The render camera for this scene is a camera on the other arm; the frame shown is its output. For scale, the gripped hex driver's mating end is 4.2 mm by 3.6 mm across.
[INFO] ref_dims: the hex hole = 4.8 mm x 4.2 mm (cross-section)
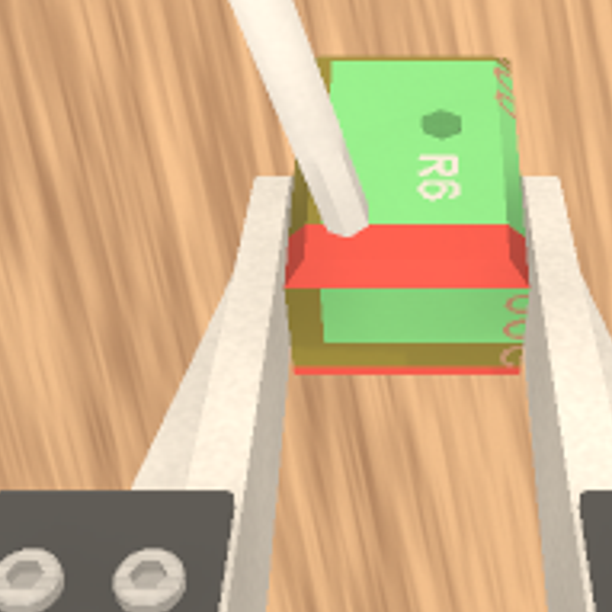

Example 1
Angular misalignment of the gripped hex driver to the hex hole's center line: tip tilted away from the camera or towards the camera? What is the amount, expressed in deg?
4 degrees away
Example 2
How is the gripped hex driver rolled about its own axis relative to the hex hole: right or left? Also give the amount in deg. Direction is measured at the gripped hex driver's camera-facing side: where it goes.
Can't tell exactly from this view: somewhere between 25 degrees left and 3 degrees right. I'd look again from closer, or from another side.
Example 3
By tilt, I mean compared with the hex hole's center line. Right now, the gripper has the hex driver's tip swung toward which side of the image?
Right
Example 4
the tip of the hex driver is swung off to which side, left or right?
right
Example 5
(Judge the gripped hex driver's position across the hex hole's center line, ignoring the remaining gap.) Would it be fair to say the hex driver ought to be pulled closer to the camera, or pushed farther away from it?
pushed
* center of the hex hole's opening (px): (441, 124)
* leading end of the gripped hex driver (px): (349, 220)
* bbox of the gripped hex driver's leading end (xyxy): [328, 202, 369, 239]
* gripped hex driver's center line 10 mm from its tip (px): (318, 143)
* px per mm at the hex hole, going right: 9.5
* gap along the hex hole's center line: 11.3 mm
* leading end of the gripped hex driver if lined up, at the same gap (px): (444, 40)
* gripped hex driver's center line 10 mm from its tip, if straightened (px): (344, 135)
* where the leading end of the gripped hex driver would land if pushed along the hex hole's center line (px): (353, 303)
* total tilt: 13 degrees
